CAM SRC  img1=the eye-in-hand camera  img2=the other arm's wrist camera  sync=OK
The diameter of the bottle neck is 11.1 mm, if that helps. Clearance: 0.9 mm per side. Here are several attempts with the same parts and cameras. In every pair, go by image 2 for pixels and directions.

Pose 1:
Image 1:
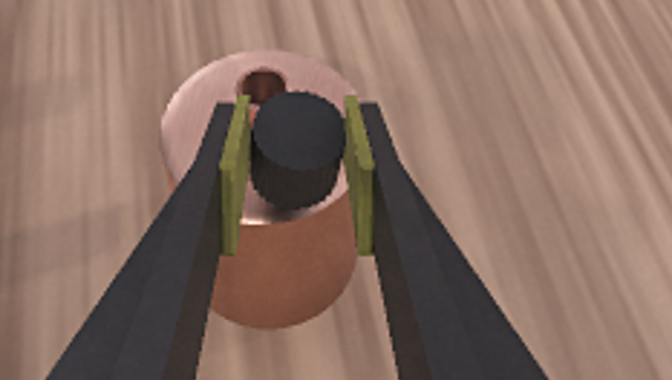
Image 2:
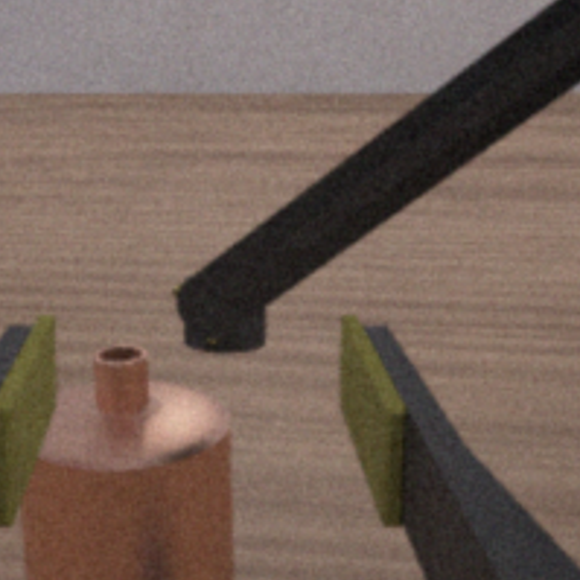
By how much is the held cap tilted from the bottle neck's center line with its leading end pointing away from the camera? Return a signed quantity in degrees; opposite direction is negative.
-5
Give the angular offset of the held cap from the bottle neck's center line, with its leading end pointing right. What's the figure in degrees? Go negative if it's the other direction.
-2

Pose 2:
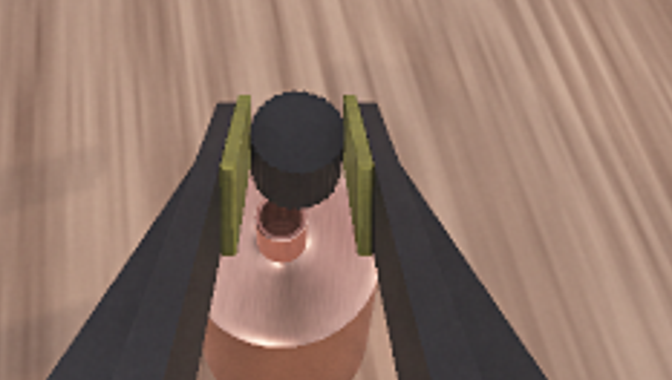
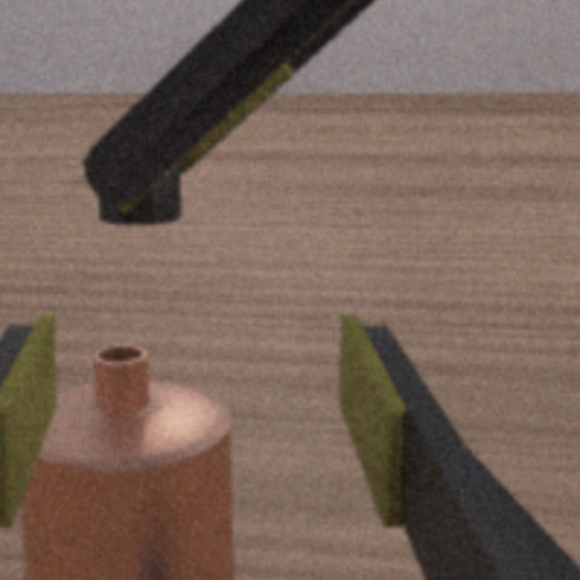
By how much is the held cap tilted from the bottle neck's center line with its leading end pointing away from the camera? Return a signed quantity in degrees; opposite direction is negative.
-2
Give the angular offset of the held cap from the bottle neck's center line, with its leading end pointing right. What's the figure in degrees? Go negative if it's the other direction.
-1

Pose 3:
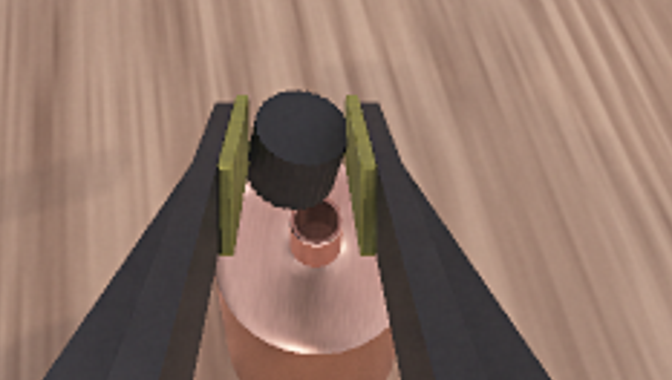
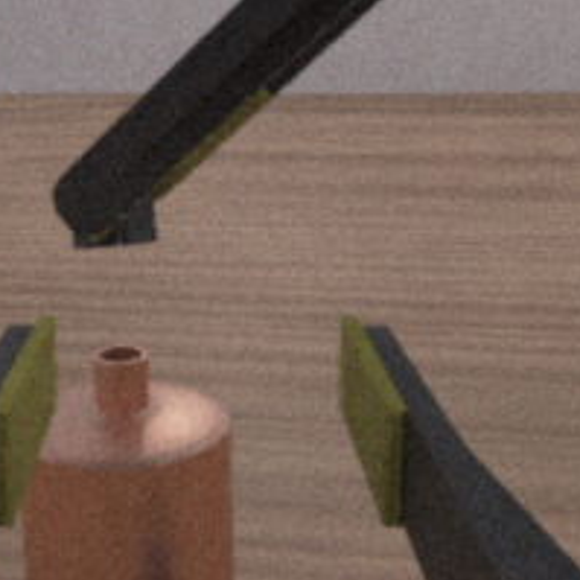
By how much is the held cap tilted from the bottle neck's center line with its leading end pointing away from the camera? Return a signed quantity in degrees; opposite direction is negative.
-12
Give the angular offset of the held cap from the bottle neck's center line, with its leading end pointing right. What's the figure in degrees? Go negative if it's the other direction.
2

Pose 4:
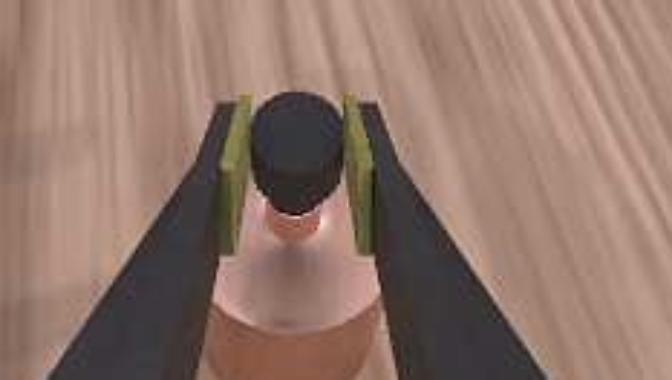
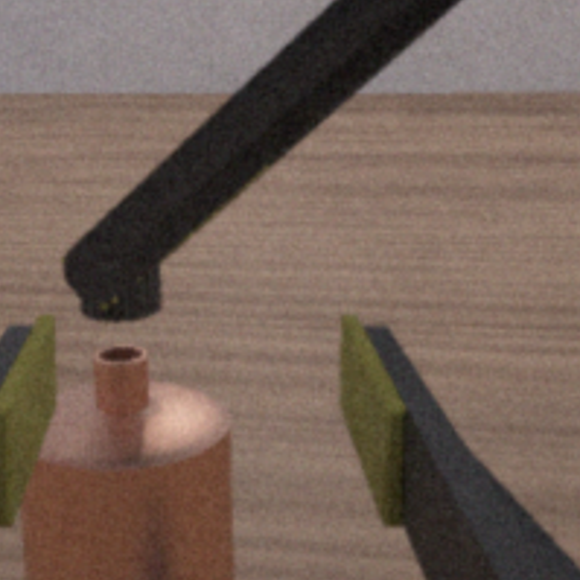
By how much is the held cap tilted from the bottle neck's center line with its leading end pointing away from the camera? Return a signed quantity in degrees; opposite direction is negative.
2
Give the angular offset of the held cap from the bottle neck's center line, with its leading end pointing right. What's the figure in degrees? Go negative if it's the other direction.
1
